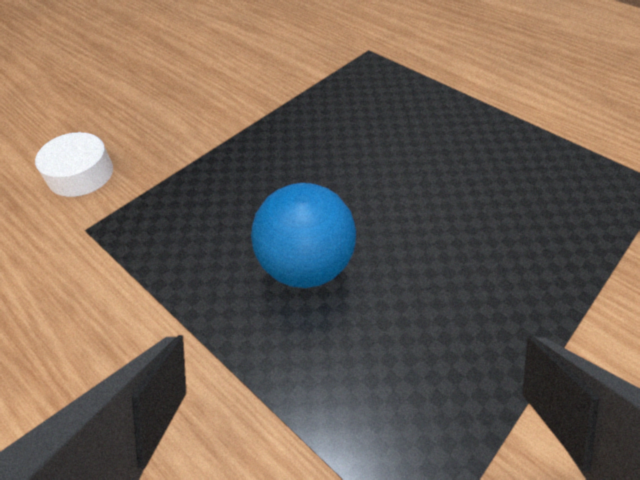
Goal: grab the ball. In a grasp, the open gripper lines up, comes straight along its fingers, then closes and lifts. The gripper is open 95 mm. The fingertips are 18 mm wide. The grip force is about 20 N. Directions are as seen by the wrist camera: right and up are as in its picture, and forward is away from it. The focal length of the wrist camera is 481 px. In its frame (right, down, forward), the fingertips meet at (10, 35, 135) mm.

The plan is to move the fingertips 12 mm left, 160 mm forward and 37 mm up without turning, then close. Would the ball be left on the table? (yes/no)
no
